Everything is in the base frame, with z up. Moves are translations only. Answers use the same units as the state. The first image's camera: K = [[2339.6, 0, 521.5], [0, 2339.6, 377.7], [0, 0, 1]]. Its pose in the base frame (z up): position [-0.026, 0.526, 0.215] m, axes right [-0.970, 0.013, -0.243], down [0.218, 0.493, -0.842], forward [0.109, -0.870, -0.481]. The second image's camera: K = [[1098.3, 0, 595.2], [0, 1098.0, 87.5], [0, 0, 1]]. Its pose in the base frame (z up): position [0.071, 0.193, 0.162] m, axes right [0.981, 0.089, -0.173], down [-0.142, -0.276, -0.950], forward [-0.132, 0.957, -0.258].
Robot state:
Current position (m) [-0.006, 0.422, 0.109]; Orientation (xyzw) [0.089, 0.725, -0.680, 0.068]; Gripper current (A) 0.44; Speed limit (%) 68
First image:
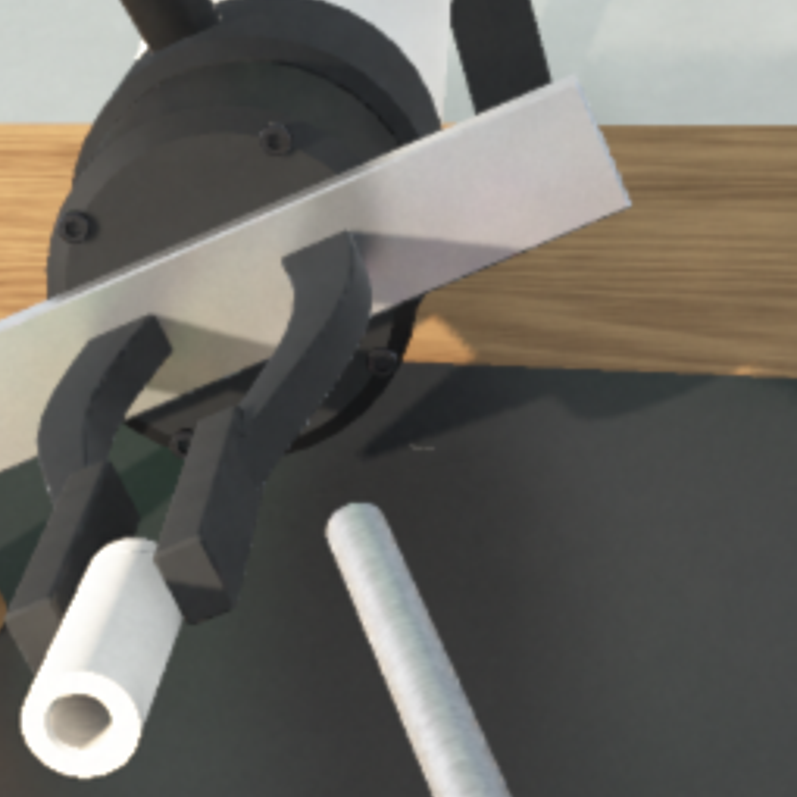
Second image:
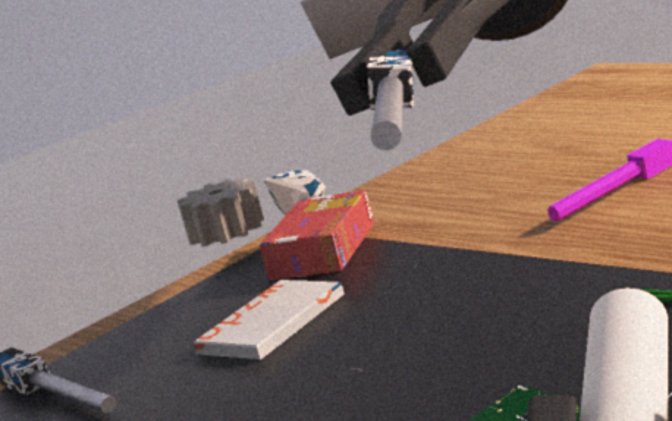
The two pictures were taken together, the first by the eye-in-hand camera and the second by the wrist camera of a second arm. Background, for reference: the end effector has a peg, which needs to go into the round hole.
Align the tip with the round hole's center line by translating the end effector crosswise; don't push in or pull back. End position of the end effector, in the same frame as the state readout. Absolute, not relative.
[0.031, 0.426, 0.085]
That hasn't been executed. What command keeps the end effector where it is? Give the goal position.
[-0.006, 0.422, 0.109]
